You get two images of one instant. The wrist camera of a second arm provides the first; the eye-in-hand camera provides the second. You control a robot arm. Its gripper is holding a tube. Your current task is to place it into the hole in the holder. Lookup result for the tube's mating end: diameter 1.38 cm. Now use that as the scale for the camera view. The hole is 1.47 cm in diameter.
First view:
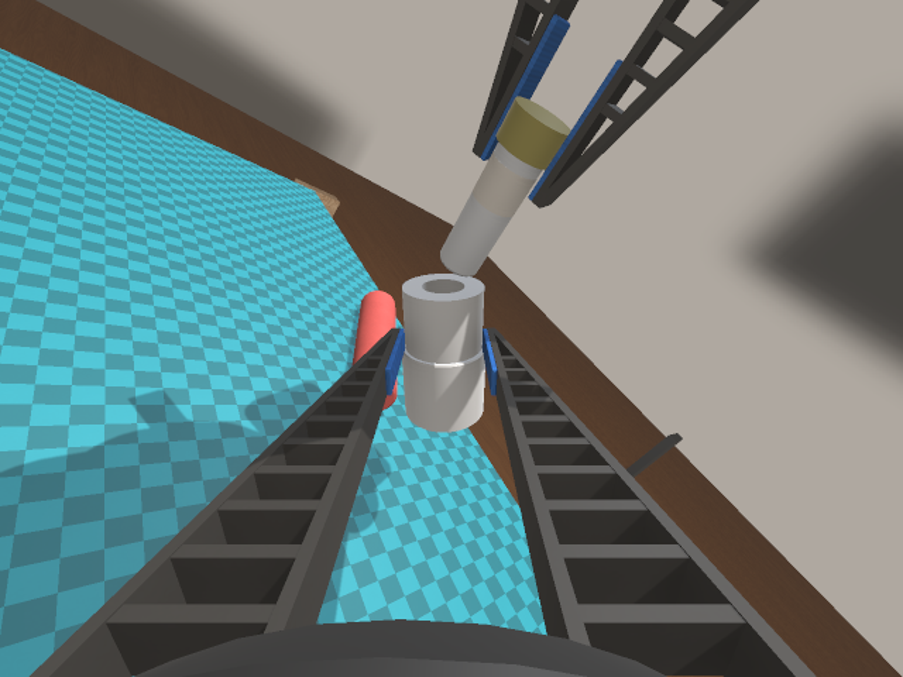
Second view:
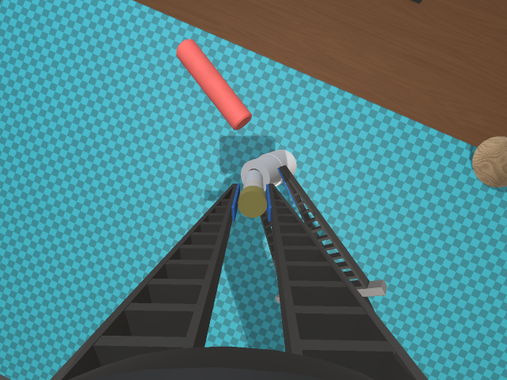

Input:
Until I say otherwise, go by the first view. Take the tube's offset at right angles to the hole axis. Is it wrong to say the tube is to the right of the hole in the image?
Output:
No
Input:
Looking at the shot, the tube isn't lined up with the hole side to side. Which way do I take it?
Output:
Left
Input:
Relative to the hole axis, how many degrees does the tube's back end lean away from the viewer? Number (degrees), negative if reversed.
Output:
-20
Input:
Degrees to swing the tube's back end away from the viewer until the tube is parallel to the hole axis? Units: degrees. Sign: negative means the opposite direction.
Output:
20
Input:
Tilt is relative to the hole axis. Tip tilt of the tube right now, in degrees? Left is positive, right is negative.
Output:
+25°
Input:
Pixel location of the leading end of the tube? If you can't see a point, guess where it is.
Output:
(457, 263)
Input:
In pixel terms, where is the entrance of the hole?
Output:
(443, 286)
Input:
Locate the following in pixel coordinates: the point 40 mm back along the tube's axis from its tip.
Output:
(524, 149)
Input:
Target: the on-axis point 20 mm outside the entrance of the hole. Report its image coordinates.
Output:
(442, 225)
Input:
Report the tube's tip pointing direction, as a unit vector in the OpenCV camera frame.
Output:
[-0.43, 0.61, 0.66]
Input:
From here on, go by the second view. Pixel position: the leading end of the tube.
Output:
(253, 178)
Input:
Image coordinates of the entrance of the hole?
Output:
(254, 177)
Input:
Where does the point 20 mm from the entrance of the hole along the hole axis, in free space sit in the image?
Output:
(240, 183)
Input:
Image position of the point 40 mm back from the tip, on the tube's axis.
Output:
(252, 198)
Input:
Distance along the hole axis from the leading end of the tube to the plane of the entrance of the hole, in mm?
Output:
8.1 mm
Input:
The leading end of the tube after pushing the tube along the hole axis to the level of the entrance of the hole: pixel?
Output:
(259, 175)
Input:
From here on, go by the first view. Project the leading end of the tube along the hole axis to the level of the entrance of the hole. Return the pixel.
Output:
(457, 286)
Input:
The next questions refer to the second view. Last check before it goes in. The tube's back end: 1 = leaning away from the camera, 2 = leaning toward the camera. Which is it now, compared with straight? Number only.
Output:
2
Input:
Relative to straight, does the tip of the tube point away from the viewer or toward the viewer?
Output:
away
